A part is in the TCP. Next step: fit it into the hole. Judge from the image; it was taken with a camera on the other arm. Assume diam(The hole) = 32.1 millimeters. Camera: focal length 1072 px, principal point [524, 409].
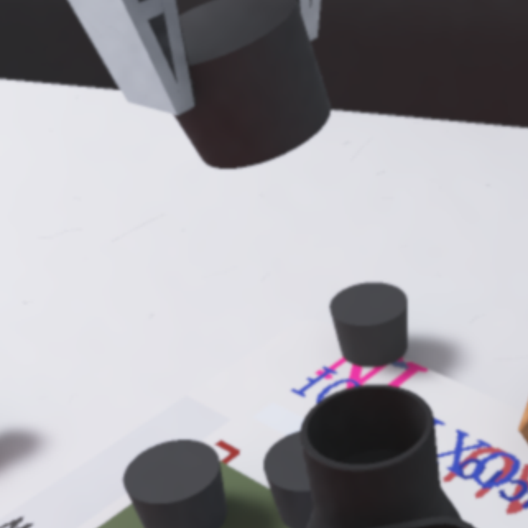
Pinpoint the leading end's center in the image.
[265, 130]
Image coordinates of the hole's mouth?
[367, 424]
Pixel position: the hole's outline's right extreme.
[426, 414]
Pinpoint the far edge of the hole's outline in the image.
[360, 388]
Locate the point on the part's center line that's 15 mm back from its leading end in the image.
[235, 65]
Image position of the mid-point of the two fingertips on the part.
[227, 67]
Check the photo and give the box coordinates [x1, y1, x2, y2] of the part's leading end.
[200, 95, 331, 169]
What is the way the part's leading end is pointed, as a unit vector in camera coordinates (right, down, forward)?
[0.25, 0.71, 0.66]
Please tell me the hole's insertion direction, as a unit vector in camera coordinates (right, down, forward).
[0.02, 0.77, 0.64]
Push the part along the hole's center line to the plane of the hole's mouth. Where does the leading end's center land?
[322, 440]
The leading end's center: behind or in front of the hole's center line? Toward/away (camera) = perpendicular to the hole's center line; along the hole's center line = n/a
In front
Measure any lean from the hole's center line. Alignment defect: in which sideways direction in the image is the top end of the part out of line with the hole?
Left
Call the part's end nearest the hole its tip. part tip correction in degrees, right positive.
-14
